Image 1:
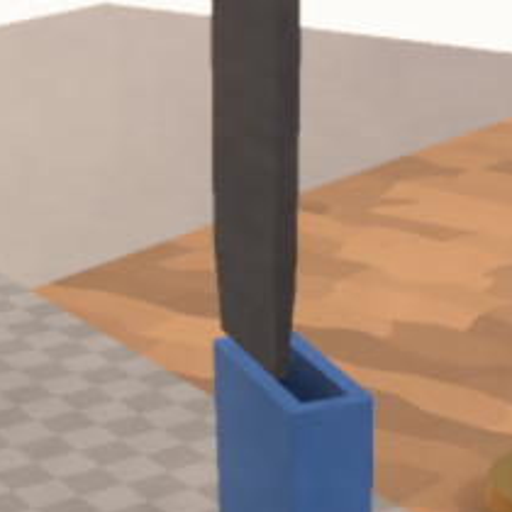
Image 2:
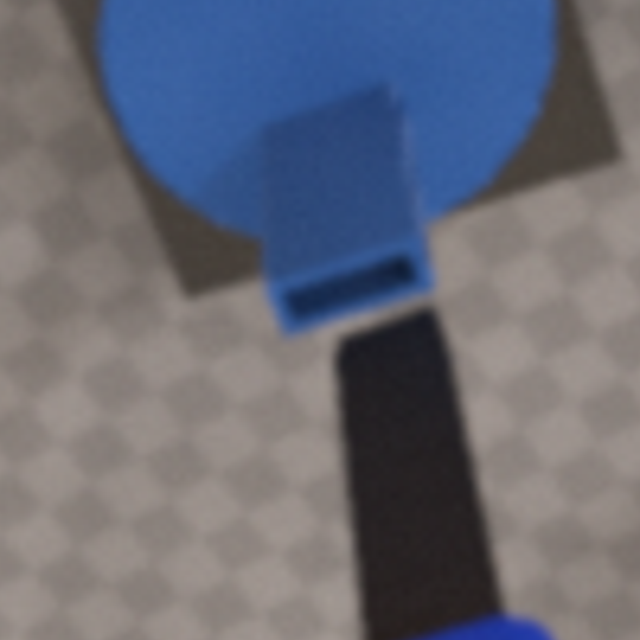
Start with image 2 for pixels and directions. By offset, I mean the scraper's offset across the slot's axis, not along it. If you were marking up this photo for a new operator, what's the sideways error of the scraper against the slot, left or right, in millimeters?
Right, 3.8 mm
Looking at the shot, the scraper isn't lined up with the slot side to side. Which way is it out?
Right
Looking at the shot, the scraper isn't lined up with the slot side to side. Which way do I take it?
Left
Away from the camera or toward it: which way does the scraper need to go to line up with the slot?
toward
